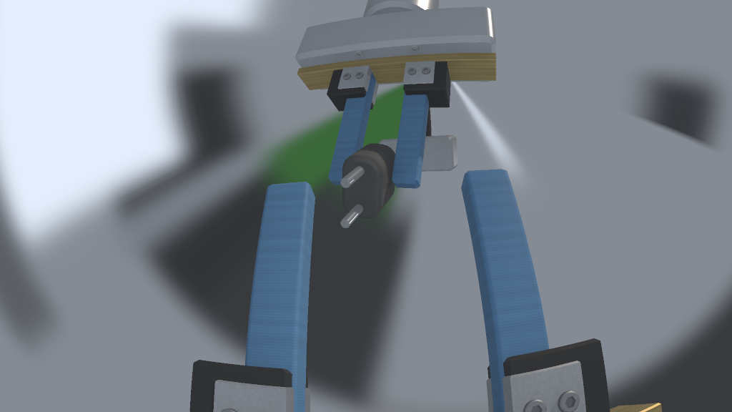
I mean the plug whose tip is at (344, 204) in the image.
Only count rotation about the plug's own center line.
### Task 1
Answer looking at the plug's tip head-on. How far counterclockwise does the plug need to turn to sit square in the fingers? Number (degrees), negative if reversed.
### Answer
8
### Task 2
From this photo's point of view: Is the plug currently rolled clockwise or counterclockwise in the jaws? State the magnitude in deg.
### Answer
Clockwise, 8 degrees
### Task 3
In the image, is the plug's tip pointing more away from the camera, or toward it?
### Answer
Toward
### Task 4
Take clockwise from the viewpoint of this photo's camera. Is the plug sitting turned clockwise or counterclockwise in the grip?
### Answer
Clockwise
